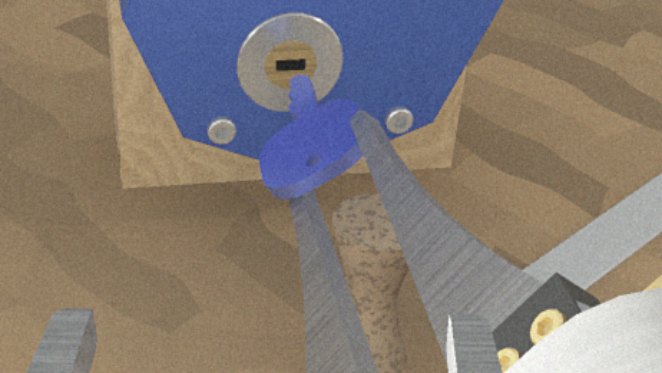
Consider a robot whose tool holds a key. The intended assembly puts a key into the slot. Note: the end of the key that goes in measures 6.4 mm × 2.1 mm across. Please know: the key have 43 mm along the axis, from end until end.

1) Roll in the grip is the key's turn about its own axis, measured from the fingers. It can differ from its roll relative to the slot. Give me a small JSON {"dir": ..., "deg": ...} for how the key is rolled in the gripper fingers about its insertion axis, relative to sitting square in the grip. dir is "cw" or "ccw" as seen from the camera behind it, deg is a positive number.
{"dir": "cw", "deg": 21}
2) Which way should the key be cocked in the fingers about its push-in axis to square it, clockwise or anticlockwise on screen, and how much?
anticlockwise, 21°
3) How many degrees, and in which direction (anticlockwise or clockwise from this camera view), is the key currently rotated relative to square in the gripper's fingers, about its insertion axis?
21°, clockwise
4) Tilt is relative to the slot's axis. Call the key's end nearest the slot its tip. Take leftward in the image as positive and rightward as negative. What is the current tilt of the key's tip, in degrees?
-3°
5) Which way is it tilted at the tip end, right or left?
right
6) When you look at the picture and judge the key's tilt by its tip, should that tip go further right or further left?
The tip should go further left.
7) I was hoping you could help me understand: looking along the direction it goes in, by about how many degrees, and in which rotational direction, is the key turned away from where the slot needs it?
32° counterclockwise
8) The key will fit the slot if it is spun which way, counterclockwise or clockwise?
clockwise
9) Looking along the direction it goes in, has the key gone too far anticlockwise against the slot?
Yes
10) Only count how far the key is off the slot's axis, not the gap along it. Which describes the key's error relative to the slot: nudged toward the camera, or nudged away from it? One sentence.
It's nudged toward the camera.
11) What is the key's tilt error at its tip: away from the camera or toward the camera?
The tip is off by 4° away from the camera.
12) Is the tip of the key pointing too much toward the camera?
No
